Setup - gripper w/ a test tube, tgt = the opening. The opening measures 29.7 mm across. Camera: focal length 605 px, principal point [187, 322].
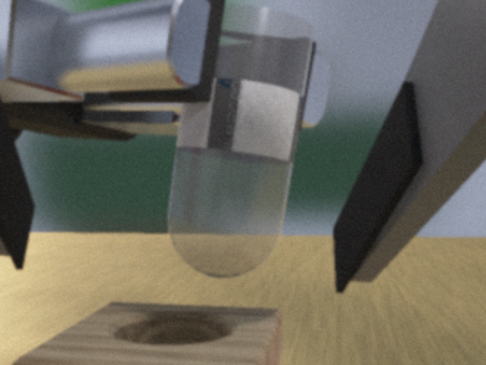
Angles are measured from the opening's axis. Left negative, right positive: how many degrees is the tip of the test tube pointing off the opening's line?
-8.5°
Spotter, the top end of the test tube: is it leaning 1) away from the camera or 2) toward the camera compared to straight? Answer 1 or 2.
1
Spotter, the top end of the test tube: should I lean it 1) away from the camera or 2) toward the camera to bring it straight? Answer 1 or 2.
2
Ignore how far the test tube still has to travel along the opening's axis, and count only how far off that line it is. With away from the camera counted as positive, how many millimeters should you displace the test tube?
-5 mm
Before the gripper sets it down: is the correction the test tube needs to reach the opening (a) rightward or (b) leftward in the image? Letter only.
b
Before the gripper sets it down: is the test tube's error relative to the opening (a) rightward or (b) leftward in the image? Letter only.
a
